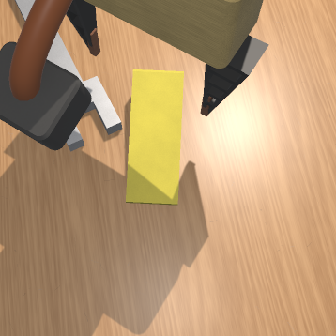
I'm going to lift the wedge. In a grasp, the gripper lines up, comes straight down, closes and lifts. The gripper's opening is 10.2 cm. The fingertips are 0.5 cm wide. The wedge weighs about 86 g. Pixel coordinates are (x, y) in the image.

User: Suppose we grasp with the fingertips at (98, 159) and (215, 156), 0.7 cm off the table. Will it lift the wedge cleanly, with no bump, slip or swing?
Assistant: Yes
